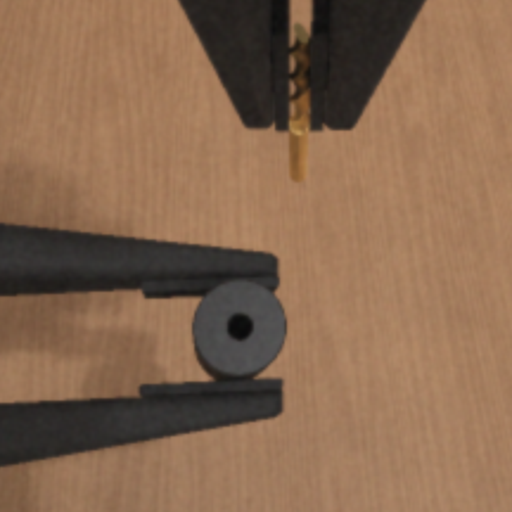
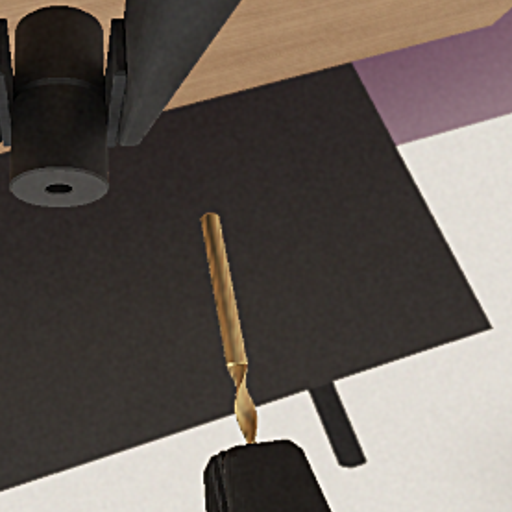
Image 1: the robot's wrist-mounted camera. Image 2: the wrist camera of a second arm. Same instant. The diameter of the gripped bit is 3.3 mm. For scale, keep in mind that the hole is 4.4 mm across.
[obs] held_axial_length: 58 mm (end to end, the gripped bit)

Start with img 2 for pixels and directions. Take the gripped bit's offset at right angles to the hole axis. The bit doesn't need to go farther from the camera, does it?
No, it doesn't.
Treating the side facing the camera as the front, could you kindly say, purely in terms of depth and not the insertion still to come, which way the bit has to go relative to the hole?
Toward the front
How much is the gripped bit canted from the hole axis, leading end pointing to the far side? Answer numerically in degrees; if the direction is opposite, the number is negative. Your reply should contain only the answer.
+4.9
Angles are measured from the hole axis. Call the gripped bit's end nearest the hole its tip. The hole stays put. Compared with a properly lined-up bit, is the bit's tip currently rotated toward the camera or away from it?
The tip is rotated 4.9° away from the camera.
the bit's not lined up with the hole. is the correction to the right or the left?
to the left
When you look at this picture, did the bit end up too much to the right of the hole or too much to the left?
right
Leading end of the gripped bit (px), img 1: (297,174)
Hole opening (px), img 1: (239,326)
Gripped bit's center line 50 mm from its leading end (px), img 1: (300,60)
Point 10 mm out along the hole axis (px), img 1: (242,320)
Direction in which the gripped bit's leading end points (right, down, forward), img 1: [-0.02, 0.41, 0.91]
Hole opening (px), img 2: (59,189)
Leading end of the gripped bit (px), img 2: (209,216)
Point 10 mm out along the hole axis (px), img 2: (59,248)
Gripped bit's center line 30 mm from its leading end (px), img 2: (242,392)
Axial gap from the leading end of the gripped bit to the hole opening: 0.4 mm
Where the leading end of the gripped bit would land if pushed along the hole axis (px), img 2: (209,214)
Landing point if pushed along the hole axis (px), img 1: (297,175)
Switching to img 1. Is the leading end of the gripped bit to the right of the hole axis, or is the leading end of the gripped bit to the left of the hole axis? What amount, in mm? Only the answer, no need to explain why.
Right, 10.0 mm
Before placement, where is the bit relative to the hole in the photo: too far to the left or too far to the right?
It's too far to the right.
